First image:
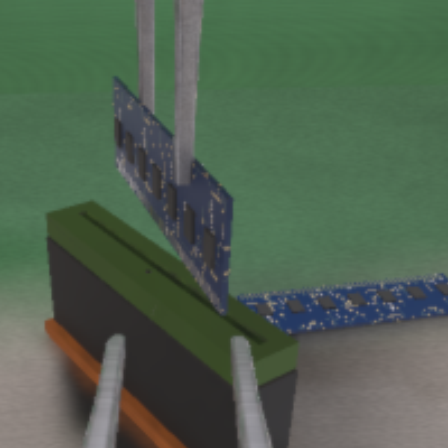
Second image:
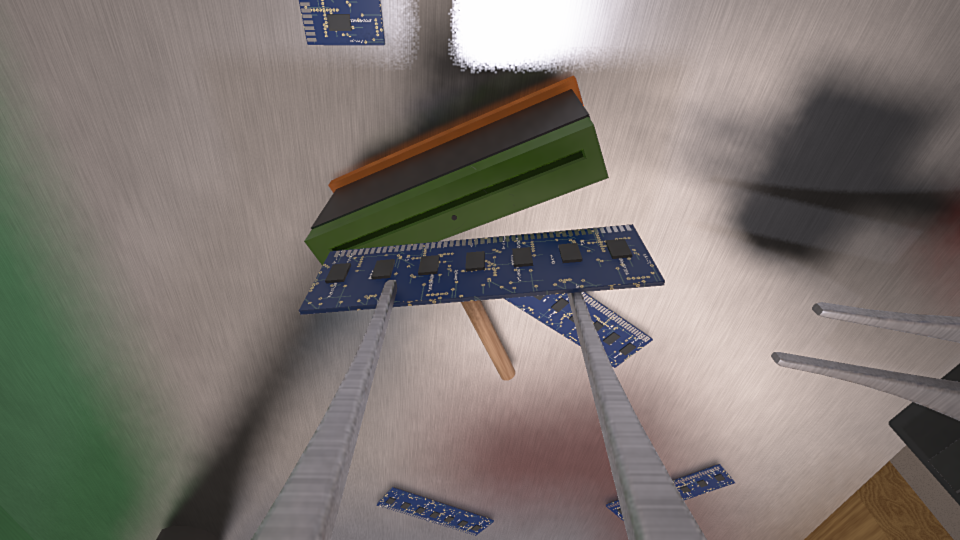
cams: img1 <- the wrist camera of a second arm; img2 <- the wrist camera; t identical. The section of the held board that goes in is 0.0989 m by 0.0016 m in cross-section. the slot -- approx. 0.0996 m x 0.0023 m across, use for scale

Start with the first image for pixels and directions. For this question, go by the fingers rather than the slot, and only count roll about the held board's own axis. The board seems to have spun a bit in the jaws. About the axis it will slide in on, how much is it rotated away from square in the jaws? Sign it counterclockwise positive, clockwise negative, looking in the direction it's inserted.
6°

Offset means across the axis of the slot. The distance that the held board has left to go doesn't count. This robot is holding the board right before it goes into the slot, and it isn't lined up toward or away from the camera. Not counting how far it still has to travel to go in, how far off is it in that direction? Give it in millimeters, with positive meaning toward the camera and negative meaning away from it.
+11.0 mm

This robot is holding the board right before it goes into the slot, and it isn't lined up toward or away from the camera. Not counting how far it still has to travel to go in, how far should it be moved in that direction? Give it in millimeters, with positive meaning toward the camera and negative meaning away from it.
-11.0 mm

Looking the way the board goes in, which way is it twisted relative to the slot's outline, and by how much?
Clockwise, 17°
